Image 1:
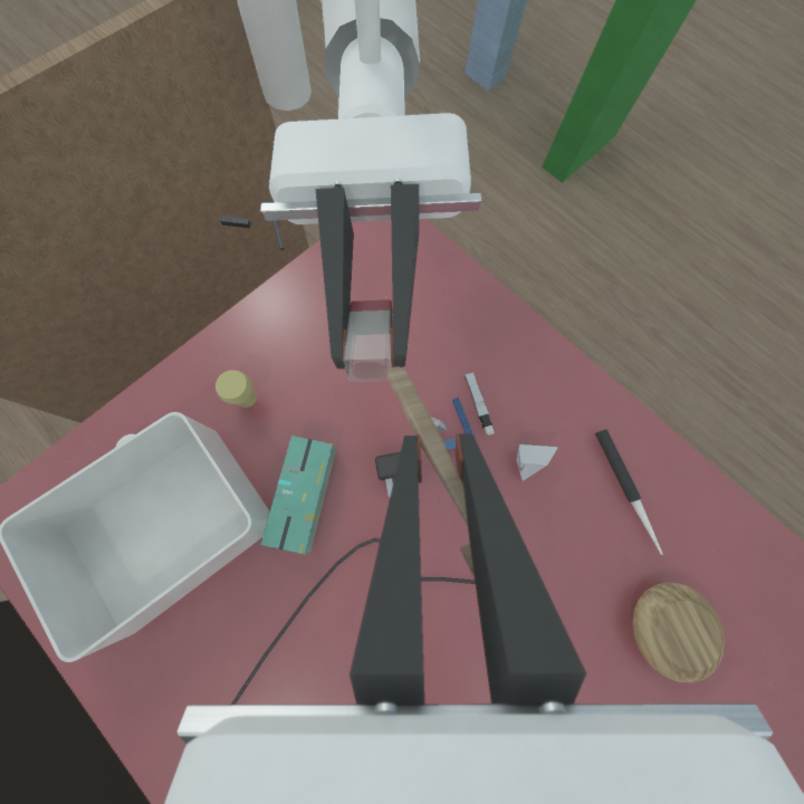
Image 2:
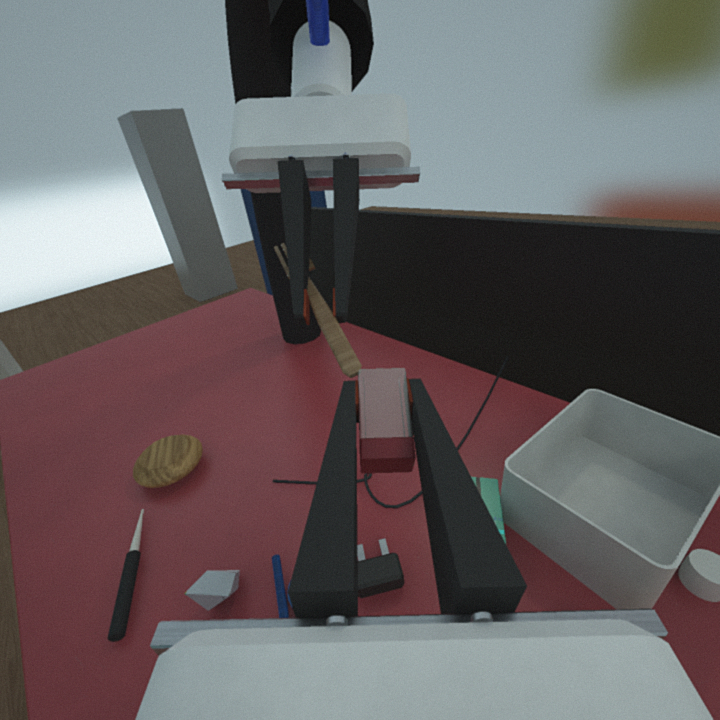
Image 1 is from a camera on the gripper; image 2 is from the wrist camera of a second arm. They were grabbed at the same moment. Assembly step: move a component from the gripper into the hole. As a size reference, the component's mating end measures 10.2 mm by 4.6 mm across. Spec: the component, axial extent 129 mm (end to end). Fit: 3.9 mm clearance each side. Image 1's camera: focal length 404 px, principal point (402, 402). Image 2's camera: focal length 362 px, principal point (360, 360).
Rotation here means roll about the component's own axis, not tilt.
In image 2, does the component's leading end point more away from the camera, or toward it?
Toward

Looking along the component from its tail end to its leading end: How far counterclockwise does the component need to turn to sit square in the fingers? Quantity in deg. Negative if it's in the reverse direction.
+9

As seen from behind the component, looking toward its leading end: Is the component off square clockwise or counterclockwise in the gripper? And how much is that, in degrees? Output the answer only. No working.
9 degrees clockwise
